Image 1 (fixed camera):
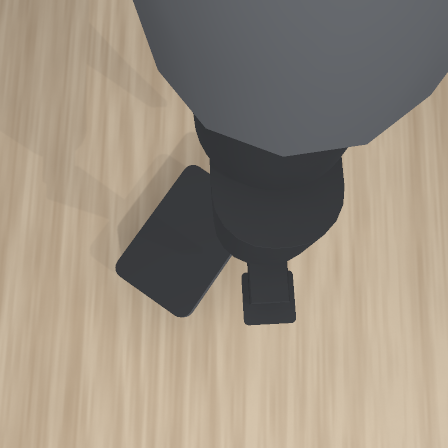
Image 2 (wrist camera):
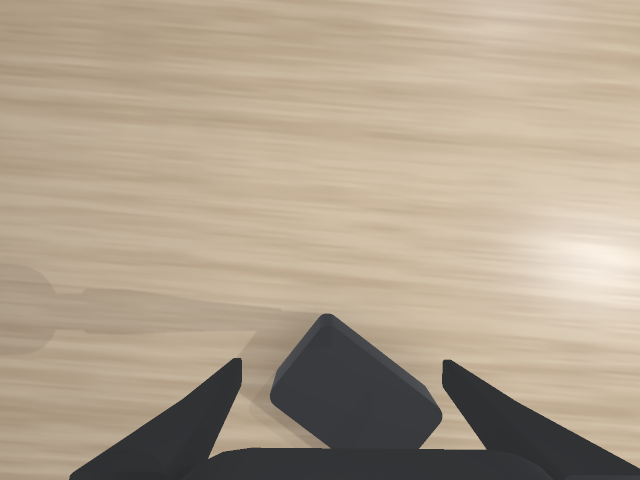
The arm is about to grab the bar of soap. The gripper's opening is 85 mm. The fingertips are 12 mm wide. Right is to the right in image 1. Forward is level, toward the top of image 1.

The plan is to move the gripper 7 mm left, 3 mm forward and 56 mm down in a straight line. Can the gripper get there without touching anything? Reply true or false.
true
